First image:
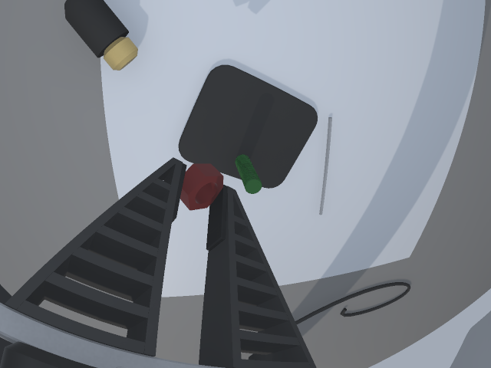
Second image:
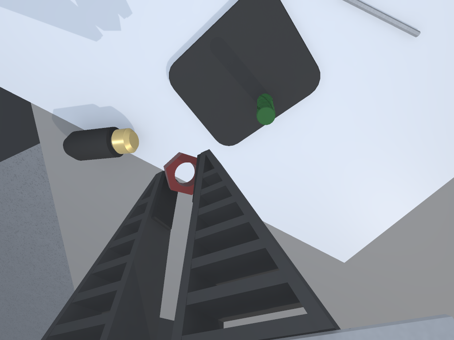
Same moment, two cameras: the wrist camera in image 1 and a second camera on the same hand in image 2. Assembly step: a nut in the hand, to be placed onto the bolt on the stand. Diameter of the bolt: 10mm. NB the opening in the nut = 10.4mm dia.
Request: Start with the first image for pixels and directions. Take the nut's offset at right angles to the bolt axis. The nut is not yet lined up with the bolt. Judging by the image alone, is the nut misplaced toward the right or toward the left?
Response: Toward the left

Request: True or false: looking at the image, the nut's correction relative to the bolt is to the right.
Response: True

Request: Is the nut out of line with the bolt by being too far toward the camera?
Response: Yes

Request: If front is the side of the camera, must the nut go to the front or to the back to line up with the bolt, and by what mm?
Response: To the back, 31.7 mm.

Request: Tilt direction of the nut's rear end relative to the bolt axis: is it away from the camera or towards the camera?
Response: away
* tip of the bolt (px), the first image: (253, 186)
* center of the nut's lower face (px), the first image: (194, 180)
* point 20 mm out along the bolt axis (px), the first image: (262, 207)
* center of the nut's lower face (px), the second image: (183, 171)
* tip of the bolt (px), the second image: (266, 116)
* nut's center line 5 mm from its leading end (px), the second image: (185, 173)
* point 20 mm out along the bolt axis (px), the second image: (266, 128)
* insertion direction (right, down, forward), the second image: [0.11, -0.49, 0.87]
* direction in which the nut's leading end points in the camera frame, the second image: [-0.37, -0.14, 0.92]
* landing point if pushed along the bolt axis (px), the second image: (198, 144)
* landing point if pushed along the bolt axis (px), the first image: (192, 149)

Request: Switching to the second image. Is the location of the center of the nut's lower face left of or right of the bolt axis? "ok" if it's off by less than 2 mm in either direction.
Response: left
